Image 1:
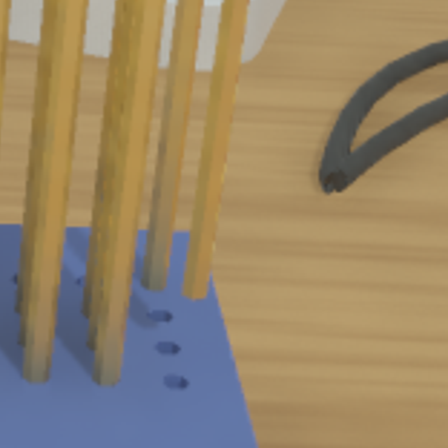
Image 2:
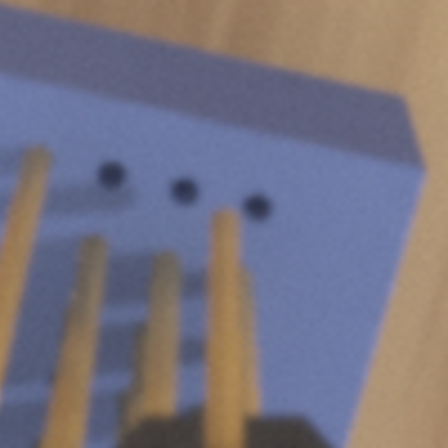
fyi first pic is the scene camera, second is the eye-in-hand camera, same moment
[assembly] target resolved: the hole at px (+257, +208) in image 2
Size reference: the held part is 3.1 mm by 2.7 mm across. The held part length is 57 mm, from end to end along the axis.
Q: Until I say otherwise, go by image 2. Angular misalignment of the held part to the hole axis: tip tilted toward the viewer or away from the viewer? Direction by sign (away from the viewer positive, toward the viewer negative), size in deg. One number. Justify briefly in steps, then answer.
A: If it were straight, the held part would be seen about 22° from end-on
It's seen about 21° from end-on
Its rear end leans 22 - 21 = 1° toward the viewer, so its tip points away from the viewer
Answer: 1
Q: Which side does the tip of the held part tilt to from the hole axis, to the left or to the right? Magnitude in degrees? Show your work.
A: Tip at (224, 220)
30 mm back along its center line: (224, 356)
If it were straight, that would be at (226, 357)
The difference has a component of 2.2 px to the left
At about 12.35 px/mm, that's 2.2 / 12.35 = 0.2 mm
Its rear end leans asin(0.2 / 30) = 0° that way
Answer: 0 degrees
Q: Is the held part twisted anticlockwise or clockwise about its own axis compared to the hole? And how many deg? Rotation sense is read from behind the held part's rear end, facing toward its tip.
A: Hard to tell from this view: probably between 1 degree clockwise and 33 degrees anticlockwise. A closer look or another angle would help.
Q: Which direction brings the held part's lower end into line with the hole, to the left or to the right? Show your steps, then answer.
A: Tip at (224, 220), hole at (257, 208)
Gap along the axis ≈ 9.3 mm
Pushed straight in, it lands at (224, 186)
Its miss has a component of 32.1 px to the left
Scale that way ≈ 9.99 px/mm
Offset = 32.1 / 9.99 = 3.2 mm
Answer: Right
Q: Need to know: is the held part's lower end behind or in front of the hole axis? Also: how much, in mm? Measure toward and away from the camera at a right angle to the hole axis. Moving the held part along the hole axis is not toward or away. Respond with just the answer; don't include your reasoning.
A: 2.5 mm in front
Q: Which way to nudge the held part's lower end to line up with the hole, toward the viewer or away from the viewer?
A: Away
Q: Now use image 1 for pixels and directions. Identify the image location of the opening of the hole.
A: (175, 382)
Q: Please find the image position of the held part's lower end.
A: (194, 294)
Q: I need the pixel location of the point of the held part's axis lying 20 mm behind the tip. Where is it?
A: (217, 132)
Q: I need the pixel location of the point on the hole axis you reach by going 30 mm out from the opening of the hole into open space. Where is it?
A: (208, 142)
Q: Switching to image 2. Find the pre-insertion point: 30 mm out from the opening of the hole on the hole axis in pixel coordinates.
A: (264, 335)
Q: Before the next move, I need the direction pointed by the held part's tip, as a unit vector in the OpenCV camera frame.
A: [0.00, -0.32, 0.95]
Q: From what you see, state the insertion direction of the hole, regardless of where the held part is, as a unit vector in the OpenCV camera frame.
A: [-0.01, -0.33, 0.95]
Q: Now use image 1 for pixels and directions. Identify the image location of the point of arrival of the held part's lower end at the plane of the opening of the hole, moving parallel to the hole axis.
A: (184, 365)
